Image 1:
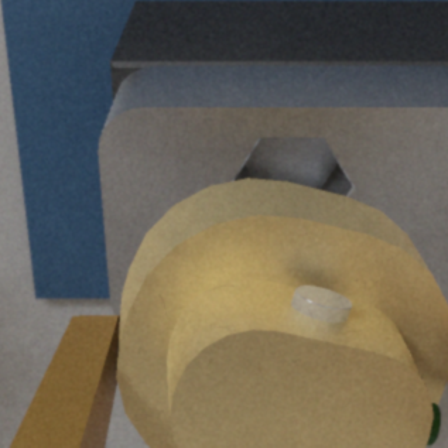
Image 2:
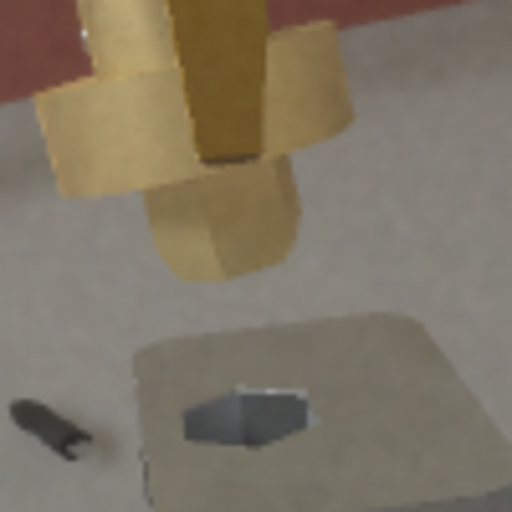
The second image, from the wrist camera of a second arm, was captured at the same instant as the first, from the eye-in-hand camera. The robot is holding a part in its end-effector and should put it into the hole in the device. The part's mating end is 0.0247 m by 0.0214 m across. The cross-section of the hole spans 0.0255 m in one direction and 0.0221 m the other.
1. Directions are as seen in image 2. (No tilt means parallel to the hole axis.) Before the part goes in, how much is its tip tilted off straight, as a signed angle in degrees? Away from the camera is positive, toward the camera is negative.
-7°

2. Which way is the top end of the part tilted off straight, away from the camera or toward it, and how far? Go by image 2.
Away from the camera, 7 degrees

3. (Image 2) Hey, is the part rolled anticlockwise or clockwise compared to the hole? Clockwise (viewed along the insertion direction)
clockwise

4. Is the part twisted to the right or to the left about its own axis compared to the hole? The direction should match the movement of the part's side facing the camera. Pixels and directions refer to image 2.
left

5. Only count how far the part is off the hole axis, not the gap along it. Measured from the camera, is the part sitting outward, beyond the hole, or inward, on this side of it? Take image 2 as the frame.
Inward

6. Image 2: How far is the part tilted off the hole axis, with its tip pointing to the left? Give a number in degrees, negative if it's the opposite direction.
-8

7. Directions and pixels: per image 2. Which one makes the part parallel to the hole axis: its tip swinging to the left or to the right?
left
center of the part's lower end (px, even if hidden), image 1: [264, 265]
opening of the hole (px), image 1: [291, 187]
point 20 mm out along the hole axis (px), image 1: [292, 238]
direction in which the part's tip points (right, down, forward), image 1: [-0.13, -0.27, 0.95]
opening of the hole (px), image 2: [248, 416]
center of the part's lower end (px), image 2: [239, 265]
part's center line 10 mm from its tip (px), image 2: [224, 204]
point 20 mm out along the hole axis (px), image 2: [237, 306]
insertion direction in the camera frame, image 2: [0.08, 0.91, 0.41]
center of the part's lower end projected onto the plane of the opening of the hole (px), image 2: [254, 427]
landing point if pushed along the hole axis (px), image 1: [266, 189]
